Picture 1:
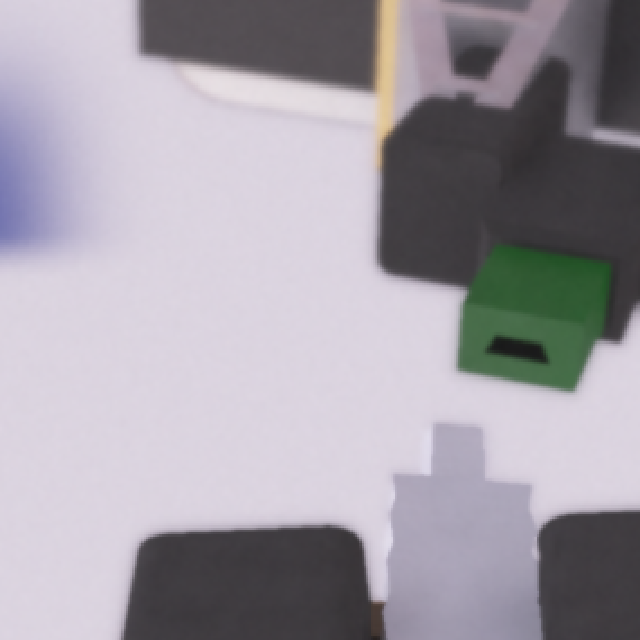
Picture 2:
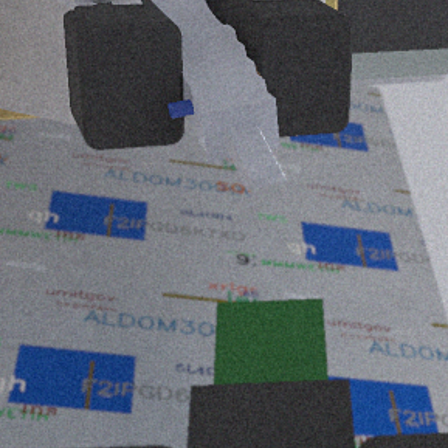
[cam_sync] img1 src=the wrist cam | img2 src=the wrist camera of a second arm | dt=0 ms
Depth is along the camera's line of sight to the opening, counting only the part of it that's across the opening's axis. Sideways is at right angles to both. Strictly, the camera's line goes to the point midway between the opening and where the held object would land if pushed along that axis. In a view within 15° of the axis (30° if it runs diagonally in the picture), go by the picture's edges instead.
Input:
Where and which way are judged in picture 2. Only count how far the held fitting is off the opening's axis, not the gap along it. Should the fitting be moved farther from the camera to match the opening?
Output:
Yes
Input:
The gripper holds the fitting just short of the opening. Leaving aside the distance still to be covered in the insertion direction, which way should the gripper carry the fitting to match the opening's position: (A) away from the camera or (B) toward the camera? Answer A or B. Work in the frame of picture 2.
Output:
A
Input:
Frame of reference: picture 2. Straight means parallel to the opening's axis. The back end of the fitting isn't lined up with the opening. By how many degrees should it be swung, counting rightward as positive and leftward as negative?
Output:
+15°
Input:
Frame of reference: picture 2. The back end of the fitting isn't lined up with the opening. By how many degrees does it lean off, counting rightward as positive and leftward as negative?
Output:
-15°
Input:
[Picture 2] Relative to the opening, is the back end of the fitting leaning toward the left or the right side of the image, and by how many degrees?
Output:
Toward the left side, 15 degrees
